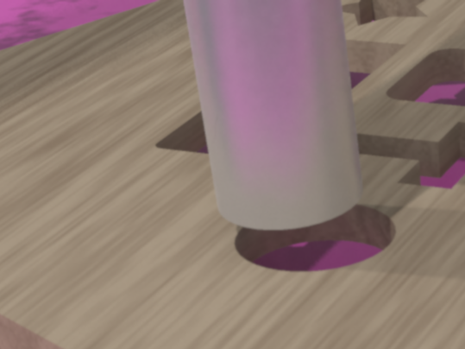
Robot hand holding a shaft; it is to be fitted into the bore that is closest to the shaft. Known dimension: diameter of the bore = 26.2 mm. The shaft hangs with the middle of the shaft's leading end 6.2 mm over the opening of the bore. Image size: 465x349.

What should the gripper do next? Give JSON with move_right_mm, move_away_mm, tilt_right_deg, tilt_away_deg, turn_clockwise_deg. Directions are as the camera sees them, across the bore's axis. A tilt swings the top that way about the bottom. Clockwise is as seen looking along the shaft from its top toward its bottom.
{"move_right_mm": 3.4, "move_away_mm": -2.3, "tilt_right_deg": 2, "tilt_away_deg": 1, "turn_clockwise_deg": 0}
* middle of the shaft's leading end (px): [290, 196]
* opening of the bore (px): [315, 235]
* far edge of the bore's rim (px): [311, 202]
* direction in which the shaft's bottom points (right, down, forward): [0.08, 0.86, 0.50]
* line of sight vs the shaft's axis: 65 degrees
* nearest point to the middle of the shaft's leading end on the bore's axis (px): [311, 200]
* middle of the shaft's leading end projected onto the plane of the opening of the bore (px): [294, 231]
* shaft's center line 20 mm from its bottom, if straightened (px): [278, 78]
